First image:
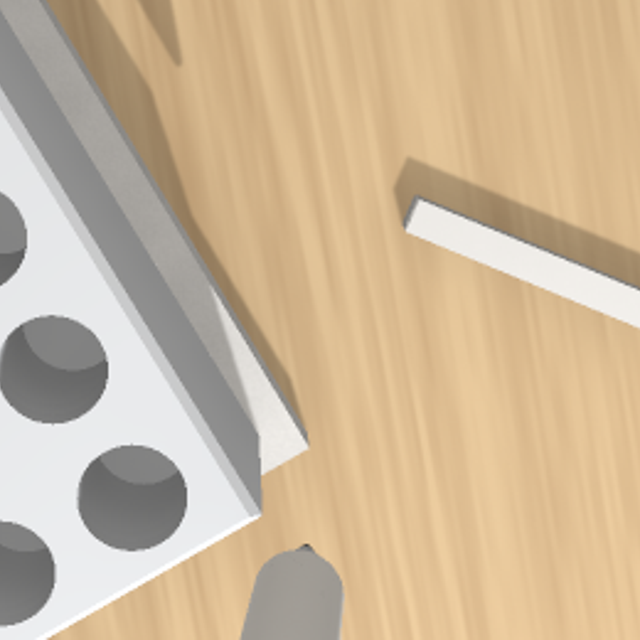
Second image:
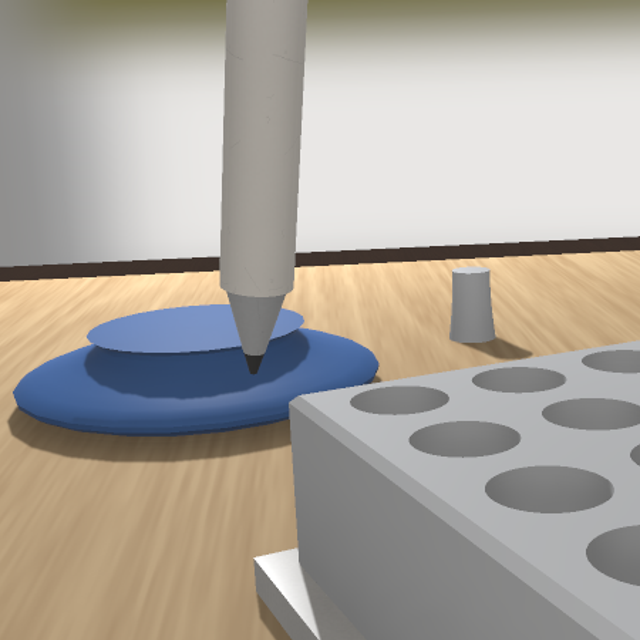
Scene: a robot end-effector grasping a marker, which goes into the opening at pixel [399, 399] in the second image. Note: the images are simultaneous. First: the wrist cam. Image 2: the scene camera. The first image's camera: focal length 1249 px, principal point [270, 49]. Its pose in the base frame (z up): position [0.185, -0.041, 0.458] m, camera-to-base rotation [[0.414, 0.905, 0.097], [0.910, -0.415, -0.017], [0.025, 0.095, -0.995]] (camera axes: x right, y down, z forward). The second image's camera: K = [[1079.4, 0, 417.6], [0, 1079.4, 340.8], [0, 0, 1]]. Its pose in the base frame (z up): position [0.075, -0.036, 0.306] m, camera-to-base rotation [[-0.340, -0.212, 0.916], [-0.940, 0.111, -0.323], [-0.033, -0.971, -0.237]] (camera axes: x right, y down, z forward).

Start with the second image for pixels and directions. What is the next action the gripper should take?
Tilt the marker's back end 6° left and 6° away from the camera, pivoting on its leading end. Shift the marker 29 mm right and 13 mm towards the camera. Then slide it straight in.
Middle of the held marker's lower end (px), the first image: [306, 548]
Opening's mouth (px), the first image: [132, 498]
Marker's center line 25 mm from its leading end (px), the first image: [295, 613]
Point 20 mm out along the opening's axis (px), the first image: [121, 554]
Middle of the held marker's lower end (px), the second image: [253, 373]
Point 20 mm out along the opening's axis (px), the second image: [395, 300]
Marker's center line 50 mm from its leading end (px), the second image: [262, 128]
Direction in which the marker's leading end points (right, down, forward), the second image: [-0.08, 0.94, 0.33]
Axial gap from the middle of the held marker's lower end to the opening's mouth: 4 mm
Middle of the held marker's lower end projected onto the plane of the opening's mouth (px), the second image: [254, 390]
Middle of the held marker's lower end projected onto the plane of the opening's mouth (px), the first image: [305, 537]
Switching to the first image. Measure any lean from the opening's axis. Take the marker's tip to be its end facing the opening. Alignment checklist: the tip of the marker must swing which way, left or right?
left
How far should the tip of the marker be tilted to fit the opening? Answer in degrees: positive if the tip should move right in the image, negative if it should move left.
-7°
